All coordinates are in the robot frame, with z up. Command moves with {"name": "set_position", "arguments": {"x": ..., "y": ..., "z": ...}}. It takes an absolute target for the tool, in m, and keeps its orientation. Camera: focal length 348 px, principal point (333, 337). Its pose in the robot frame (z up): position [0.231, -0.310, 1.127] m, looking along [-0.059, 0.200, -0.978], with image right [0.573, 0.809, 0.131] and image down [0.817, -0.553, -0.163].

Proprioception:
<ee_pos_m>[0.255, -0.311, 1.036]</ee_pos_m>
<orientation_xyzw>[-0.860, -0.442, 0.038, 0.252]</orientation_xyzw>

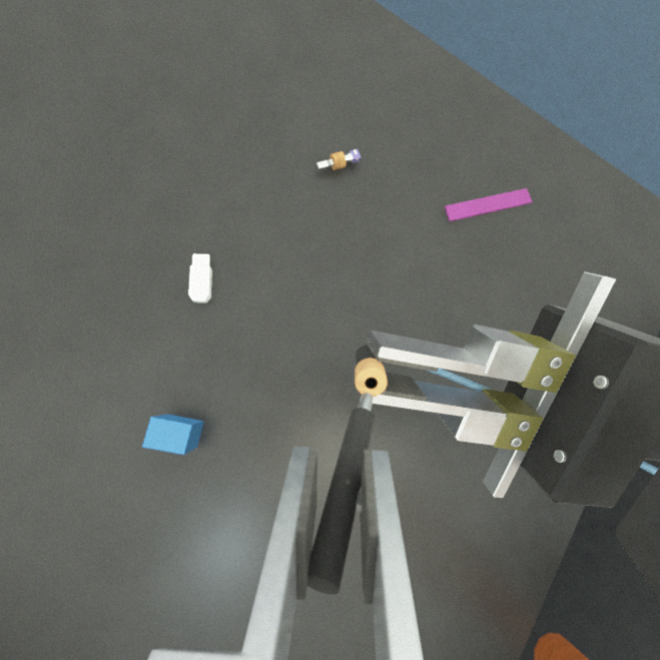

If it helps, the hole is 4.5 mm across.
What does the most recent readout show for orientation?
[-0.860, -0.442, 0.038, 0.252]
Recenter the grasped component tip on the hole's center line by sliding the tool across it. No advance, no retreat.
{"name": "set_position", "arguments": {"x": 0.255, "y": -0.309, "z": 1.037}}
